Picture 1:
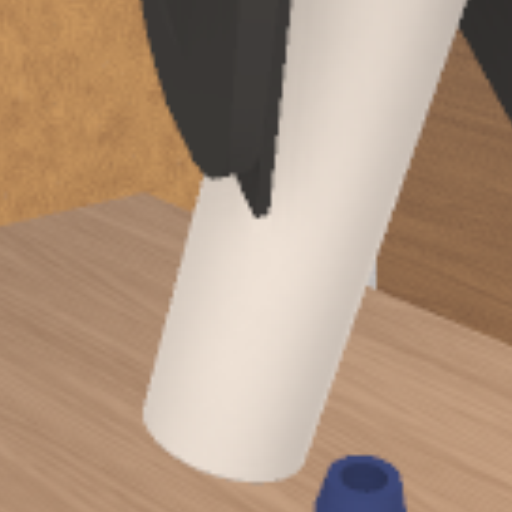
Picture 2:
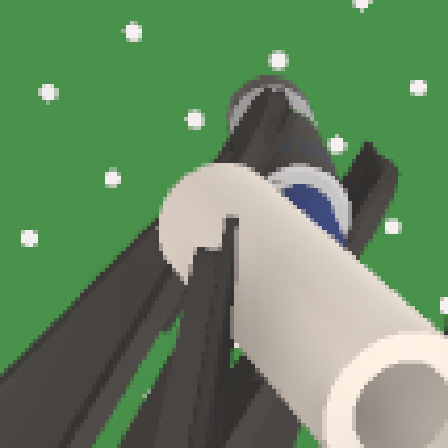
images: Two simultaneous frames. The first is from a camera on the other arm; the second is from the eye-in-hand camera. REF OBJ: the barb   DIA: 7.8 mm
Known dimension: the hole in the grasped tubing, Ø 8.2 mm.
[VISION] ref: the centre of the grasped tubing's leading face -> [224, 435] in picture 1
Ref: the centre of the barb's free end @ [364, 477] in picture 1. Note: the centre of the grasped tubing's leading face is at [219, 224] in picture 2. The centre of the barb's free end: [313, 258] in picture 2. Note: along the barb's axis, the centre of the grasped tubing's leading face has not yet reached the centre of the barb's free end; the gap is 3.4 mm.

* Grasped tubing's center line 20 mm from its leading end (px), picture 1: [298, 193]
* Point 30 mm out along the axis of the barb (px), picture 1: [404, 107]
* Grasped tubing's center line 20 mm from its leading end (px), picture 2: [284, 290]
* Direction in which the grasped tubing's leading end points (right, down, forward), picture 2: [-0.40, -0.42, 0.81]
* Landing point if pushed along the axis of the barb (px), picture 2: [217, 214]
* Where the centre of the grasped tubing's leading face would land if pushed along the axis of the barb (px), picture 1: [224, 470]
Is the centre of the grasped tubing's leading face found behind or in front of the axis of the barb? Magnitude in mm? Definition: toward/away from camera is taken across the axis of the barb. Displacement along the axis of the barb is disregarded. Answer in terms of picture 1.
In front, 1 mm
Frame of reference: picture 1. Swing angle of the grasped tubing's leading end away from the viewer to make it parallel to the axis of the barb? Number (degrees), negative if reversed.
+6
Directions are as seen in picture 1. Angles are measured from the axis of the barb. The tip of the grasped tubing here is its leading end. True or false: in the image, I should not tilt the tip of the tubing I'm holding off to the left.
True
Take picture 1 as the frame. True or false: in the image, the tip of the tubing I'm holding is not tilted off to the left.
False
